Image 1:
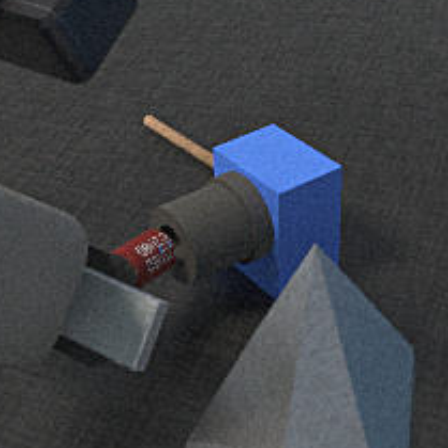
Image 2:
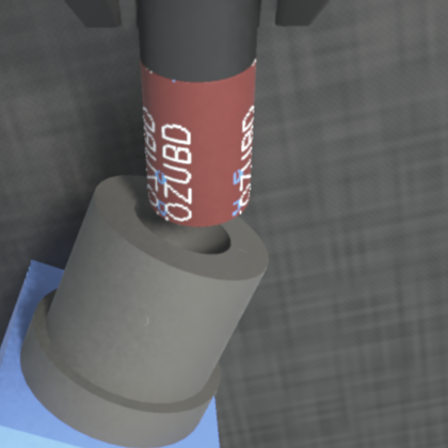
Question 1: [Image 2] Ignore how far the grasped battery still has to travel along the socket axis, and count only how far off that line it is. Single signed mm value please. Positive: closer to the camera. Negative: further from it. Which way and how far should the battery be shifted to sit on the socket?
-0.7
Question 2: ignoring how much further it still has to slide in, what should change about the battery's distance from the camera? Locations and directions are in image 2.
make it farther
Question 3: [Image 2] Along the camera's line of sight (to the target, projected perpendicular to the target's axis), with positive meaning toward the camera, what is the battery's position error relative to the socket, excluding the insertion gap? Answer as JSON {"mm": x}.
{"mm": 0.7}
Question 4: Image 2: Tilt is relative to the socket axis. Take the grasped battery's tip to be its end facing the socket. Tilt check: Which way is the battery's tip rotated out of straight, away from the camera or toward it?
The tip is rotated 18° away from the camera.
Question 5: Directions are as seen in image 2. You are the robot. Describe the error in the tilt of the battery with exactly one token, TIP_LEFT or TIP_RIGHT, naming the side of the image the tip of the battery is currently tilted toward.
TIP_RIGHT
